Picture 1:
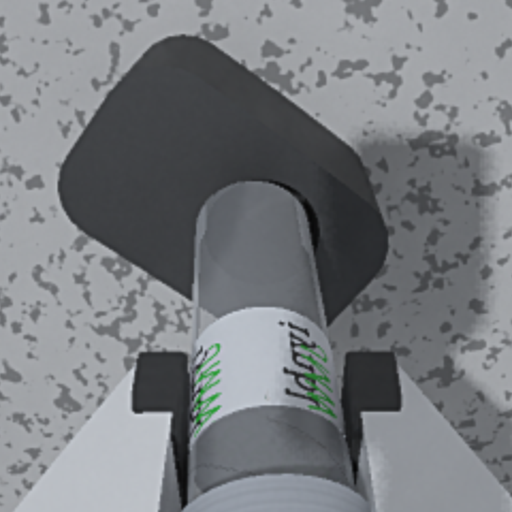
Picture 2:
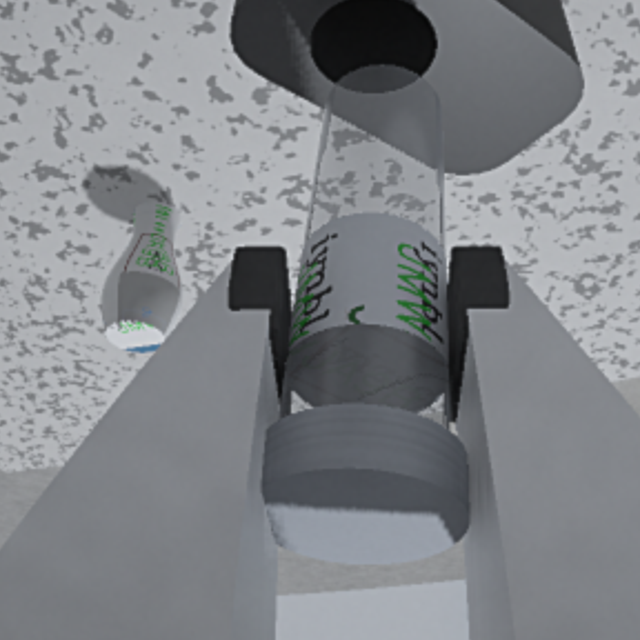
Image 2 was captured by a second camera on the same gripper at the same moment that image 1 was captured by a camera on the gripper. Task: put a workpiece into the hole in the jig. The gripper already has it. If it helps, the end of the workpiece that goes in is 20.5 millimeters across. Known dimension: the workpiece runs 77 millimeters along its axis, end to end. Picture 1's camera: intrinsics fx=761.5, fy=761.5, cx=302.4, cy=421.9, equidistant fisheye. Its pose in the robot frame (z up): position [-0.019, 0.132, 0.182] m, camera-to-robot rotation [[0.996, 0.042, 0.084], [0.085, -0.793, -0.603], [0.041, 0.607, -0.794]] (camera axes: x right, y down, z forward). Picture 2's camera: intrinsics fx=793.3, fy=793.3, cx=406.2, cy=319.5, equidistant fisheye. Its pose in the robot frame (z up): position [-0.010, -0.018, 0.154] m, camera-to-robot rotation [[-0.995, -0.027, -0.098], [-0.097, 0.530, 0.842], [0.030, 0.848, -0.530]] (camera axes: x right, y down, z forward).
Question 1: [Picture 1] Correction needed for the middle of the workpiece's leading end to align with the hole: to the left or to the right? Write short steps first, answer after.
Tip at (251, 227), hole at (262, 233)
Gap along the axis ≈ 11.0 mm
Pushed straight in, it lands at (252, 206)
Its miss has a component of 10.1 px to the left
Scale that way ≈ 5.05 px/mm
Offset = 10.1 / 5.05 = 2.0 mm
=> right

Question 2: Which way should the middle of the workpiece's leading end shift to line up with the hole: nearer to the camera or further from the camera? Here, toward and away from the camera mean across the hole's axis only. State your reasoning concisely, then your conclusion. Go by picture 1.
Picture 1: tip at (251, 227), hole at (262, 233)
Picture 2: tip at (383, 111), hole at (373, 46)
Let g be the gap along the axis, d the offset away from picture 1's camera, and s the offset to the right in picture 1
s ≈ -2.0 mm
In picture 1 it looks -1.1 mm out along the axis: 0.39 g + 0.92 d + 0.02 s = -1.1
In picture 2 it looks 11.5 mm out along the axis: 0.62 g - 0.79 d - 0.03 s = 11.5
Solving: g = 11.0 mm, d = -5.8 mm
=> further

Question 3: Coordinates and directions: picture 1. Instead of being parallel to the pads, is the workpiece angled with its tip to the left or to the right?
left

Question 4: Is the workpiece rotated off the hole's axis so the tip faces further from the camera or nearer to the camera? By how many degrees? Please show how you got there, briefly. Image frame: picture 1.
If it were straight, the workpiece would be seen about 23° from end-on
It's seen about 31° from end-on
Its tail end leans 31 - 23 = 8° further from the camera, so its tip points nearer to the camera
=> 8 deg nearer

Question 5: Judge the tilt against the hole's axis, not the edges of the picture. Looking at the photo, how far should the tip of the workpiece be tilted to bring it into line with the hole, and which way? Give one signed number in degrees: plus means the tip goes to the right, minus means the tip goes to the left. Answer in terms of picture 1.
3°

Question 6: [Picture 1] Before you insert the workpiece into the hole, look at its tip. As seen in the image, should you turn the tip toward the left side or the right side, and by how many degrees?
The right side, 3 degrees
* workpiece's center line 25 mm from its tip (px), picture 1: (257, 308)
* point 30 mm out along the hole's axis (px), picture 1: (261, 304)
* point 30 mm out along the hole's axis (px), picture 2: (373, 166)
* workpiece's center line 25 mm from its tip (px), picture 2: (377, 204)
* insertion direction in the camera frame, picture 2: [-0.03, -0.85, 0.53]
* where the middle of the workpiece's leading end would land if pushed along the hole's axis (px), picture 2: (383, 71)

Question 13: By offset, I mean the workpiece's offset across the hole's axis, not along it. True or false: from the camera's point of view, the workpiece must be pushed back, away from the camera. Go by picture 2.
False
